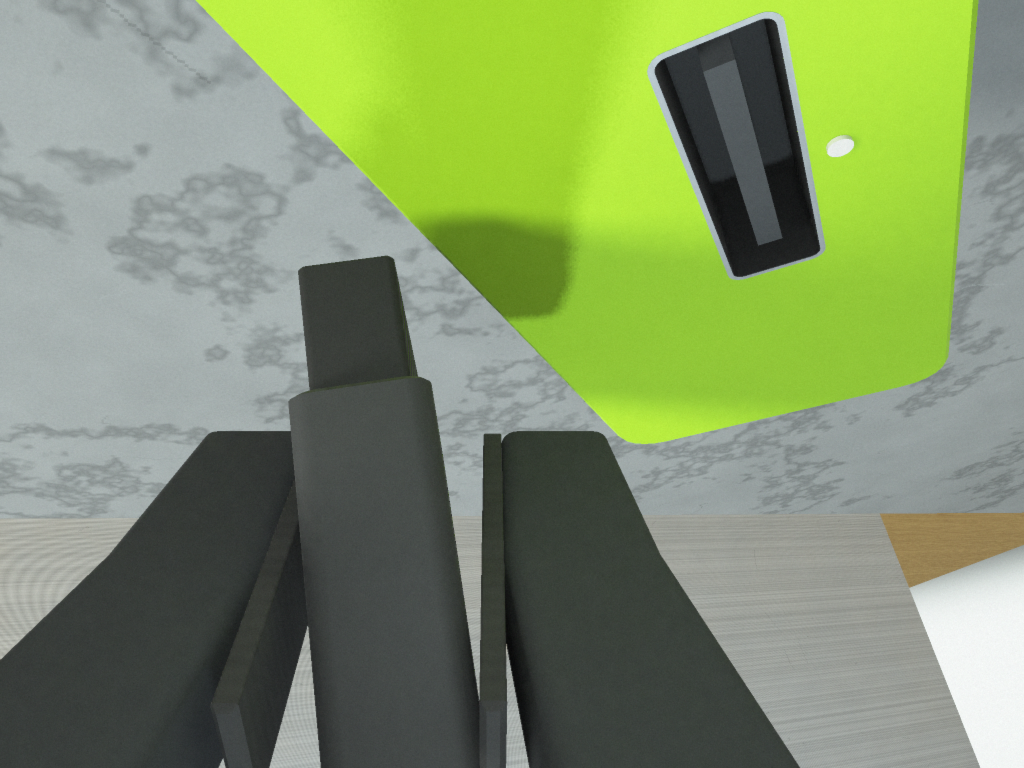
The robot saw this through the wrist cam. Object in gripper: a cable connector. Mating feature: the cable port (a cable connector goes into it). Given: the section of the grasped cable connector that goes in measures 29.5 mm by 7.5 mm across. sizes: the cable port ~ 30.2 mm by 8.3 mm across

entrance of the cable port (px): (750, 174)
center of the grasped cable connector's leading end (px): (368, 330)
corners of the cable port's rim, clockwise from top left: (650, 63), (774, 12), (821, 253), (734, 278)
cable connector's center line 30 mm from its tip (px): (409, 659)
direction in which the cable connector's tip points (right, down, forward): [-0.17, -0.94, 0.30]
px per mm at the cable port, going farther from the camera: 8.5
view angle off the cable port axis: 52 deg
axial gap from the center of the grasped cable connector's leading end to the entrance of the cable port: 3 mm
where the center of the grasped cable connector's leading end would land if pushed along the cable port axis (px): (368, 300)
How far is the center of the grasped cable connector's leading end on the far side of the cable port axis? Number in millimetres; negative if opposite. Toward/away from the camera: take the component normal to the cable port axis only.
11
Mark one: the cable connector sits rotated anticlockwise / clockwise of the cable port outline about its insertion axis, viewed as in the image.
clockwise
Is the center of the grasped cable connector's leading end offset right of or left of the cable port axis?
left
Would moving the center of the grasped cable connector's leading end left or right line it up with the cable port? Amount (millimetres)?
right, 35 mm
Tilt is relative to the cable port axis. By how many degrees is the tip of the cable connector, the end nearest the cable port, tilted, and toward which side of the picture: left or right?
4° to the left
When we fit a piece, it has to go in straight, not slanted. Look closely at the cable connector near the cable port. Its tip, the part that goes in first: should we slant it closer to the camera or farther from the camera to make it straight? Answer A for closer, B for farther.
B
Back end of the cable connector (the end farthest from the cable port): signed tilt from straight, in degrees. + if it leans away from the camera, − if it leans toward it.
9°
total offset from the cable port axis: 37 mm
